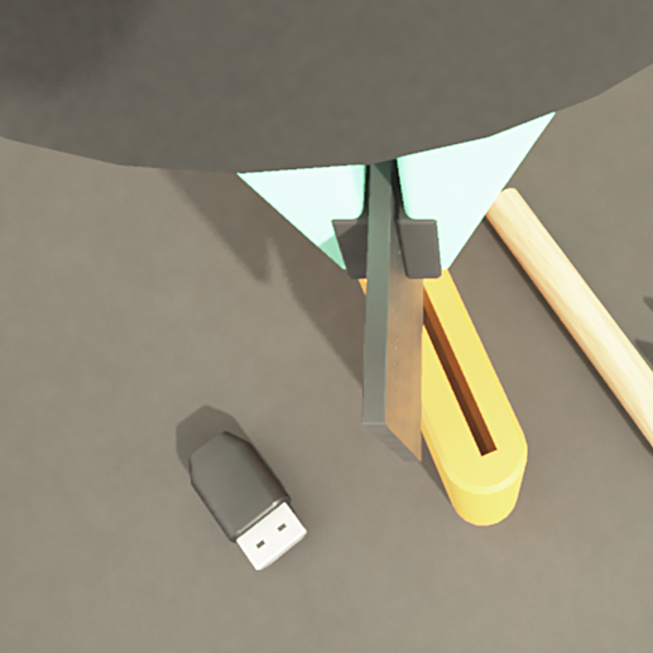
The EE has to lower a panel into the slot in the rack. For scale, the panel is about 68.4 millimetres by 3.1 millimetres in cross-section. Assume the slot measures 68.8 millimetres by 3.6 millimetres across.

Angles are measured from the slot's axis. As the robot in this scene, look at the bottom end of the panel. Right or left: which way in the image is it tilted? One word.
right
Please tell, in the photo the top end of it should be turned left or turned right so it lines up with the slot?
right
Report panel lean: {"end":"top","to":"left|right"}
{"end":"top","to":"left"}
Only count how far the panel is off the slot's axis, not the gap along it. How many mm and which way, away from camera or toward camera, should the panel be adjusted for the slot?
1 mm toward the camera.
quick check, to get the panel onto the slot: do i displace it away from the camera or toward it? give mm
toward the camera, 1 mm
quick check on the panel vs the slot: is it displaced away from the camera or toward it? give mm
away from the camera, 1 mm
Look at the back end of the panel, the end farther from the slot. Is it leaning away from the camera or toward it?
Toward it
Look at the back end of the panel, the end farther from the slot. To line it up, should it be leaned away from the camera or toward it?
Away
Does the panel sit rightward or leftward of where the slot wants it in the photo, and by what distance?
Leftward, 1 mm
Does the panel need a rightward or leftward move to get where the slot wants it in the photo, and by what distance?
Rightward, 1 mm
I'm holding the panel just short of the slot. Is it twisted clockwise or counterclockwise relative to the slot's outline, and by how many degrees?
Clockwise, 23 degrees.
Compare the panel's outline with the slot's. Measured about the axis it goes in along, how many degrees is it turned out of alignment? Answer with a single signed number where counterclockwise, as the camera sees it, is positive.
-23 degrees
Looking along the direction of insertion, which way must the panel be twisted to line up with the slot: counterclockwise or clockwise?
counterclockwise
